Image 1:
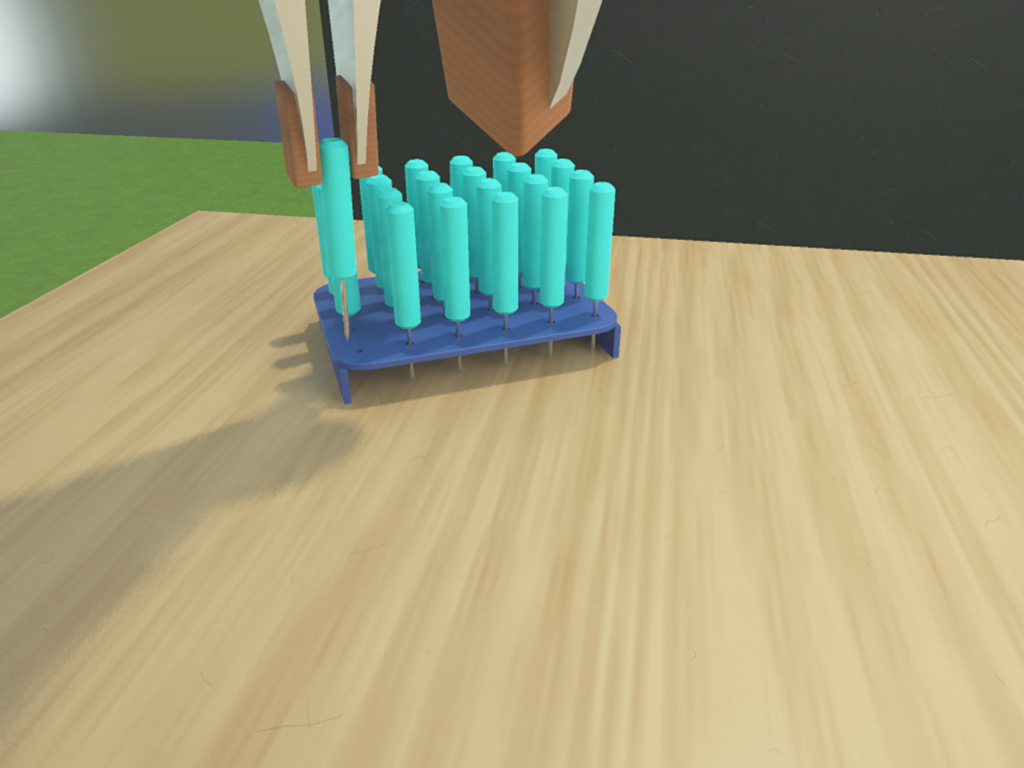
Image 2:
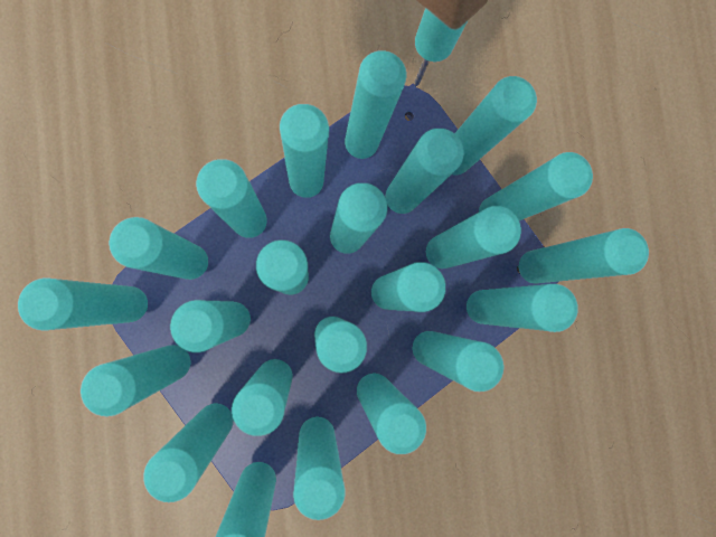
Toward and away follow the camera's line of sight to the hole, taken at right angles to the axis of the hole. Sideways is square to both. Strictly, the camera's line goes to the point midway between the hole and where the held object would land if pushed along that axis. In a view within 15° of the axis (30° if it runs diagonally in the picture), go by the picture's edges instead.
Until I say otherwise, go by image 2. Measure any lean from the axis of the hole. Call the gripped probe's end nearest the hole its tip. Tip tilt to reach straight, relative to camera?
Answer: 2° toward the camera.
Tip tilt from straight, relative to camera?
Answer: 2° away from the camera.
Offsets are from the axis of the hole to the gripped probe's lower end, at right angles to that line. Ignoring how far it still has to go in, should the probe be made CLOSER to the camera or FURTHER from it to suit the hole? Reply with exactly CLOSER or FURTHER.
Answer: CLOSER
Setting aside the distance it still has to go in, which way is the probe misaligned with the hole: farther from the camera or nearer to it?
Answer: Farther
